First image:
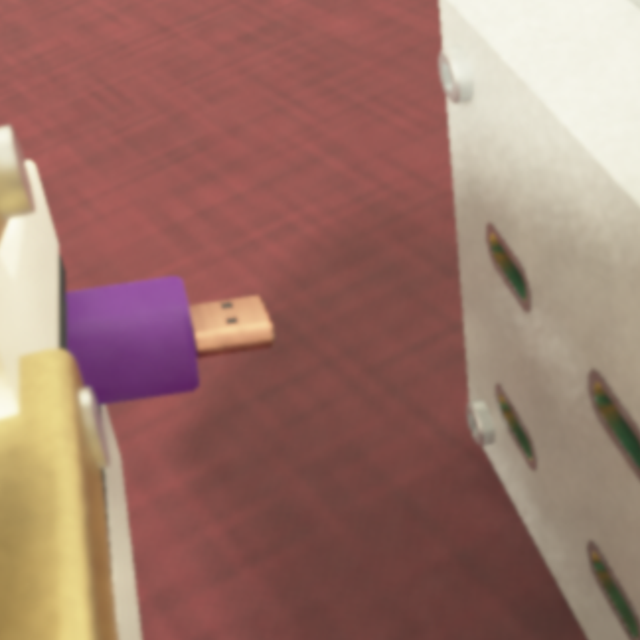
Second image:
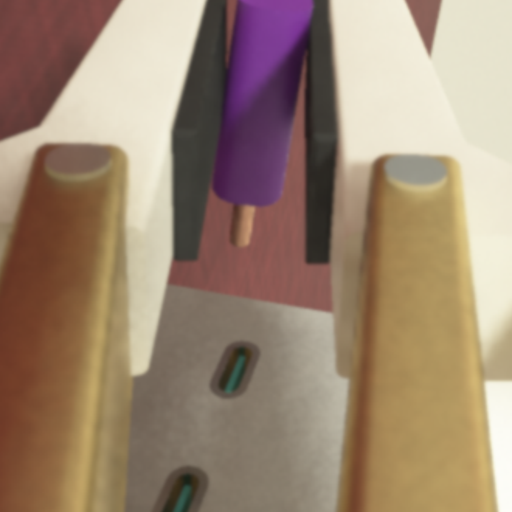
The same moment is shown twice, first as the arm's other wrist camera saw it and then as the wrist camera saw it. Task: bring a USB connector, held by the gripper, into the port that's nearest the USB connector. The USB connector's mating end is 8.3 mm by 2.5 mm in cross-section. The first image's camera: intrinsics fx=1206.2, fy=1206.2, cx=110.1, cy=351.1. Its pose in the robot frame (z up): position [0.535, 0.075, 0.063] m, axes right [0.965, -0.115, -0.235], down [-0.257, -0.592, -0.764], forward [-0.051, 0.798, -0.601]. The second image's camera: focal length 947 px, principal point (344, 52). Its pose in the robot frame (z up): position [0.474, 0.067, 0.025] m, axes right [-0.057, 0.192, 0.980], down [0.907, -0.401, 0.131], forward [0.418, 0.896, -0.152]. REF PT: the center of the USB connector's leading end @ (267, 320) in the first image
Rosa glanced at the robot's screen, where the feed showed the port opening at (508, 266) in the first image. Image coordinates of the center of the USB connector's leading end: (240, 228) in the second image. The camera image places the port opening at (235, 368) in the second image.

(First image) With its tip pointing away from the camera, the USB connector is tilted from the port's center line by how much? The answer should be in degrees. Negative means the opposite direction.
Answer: 1

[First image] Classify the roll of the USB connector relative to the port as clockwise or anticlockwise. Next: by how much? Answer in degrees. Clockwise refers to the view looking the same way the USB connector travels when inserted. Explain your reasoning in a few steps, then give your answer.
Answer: Across its tip, its midline runs from (266, 307) to (268, 333)
Matched to the port, that would run from (266, 309) to (268, 331)
So it's rolled about 13° anticlockwise
=> anticlockwise, 13°

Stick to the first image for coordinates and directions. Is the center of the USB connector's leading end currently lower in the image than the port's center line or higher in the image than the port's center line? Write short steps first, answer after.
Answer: Tip at (267, 320), port at (508, 266)
Gap along the axis ≈ 21.5 mm
Pushed straight in, it lands at (502, 258)
Its miss has a component of 9.0 px toward the top of the picture
Scale that way ≈ 11.31 px/mm
Offset = 9.0 / 11.31 = 0.8 mm
=> higher

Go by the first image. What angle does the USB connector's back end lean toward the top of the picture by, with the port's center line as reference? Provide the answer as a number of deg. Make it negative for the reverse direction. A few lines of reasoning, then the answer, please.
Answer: Tip at (267, 320)
10 mm back along its center line: (157, 336)
If it were straight, that would be at (159, 348)
The difference has a component of 12.3 px toward the top of the picture
At about 11.09 px/mm, that's 12.3 / 11.09 = 1.1 mm
Its back end leans asin(1.1 / 10) = 6° that way, so its tip points toward the bottom of the picture
=> 6

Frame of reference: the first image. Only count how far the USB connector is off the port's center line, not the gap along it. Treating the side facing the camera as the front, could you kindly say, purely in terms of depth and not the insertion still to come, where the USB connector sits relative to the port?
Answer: Behind it

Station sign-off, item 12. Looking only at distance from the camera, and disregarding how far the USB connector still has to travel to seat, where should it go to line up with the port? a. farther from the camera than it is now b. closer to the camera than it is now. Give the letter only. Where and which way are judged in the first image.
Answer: b

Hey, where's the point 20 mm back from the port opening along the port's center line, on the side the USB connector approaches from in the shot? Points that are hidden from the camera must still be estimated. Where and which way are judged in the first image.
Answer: (287, 324)

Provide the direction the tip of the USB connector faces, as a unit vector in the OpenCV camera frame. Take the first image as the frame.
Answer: [0.99, -0.15, -0.03]

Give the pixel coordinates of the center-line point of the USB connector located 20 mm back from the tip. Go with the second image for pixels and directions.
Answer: (261, 85)

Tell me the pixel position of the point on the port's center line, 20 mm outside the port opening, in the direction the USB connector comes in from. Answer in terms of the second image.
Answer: (237, 244)

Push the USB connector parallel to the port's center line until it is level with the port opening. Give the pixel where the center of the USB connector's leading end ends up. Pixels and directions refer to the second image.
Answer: (238, 361)

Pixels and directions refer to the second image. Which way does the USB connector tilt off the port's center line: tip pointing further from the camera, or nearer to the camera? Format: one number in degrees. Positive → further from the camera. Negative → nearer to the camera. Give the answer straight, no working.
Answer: -1

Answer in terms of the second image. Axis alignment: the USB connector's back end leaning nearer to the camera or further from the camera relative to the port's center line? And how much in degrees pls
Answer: further, 1°
